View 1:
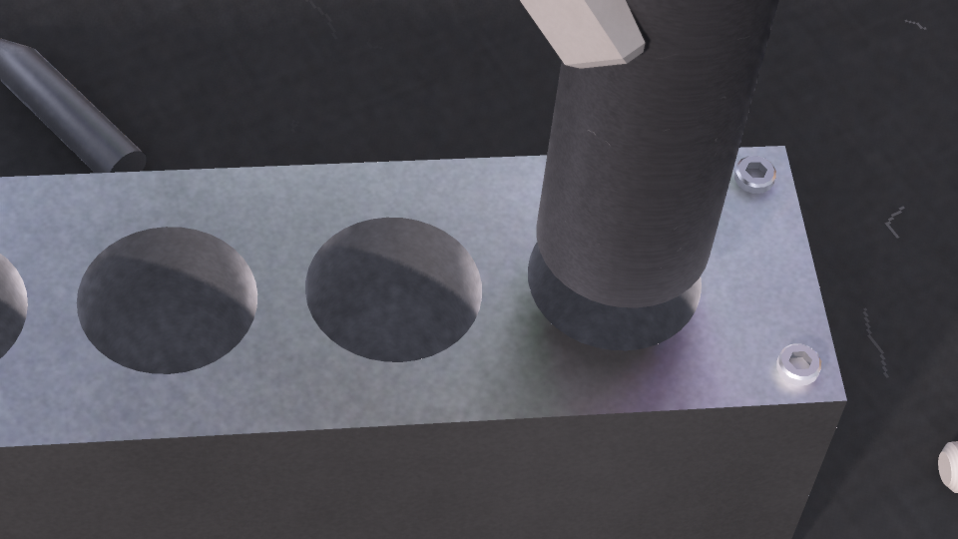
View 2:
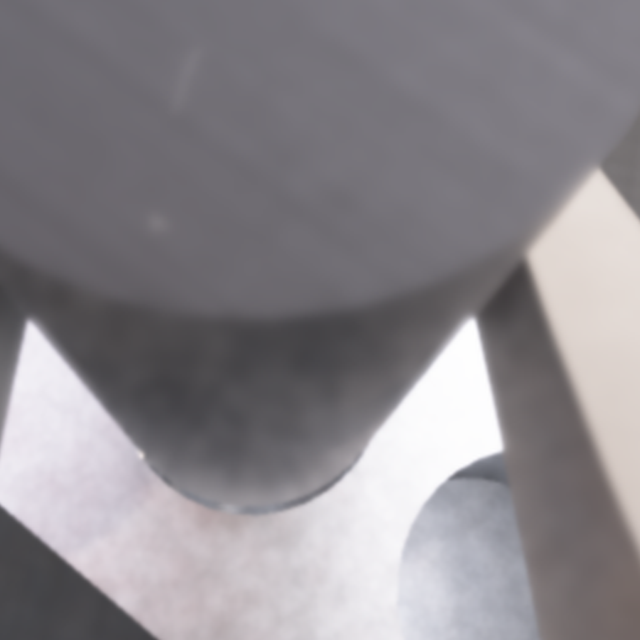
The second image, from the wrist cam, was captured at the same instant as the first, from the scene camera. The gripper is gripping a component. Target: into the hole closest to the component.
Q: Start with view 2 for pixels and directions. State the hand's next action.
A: It's lined up and straight, so slide it straight in.

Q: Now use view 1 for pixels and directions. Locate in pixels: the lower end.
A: (623, 235)

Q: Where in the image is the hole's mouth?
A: (614, 277)

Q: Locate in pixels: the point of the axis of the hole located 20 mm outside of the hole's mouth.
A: (633, 186)

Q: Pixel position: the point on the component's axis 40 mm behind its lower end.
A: (667, 29)

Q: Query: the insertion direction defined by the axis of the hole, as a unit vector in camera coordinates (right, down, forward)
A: [-0.07, 0.58, 0.81]

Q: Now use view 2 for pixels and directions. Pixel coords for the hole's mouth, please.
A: (251, 370)

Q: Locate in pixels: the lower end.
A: (251, 354)

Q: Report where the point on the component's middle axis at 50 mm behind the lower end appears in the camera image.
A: (251, 210)

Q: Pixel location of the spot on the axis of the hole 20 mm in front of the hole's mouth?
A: (251, 334)

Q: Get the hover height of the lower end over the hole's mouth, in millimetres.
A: 9.6 mm

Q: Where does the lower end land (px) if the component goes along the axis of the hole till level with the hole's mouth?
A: (251, 370)

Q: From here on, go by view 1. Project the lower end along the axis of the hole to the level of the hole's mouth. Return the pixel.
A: (614, 277)

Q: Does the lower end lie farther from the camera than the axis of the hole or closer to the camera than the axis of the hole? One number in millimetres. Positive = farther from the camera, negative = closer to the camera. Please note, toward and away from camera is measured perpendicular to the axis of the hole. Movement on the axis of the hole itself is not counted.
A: 0.0
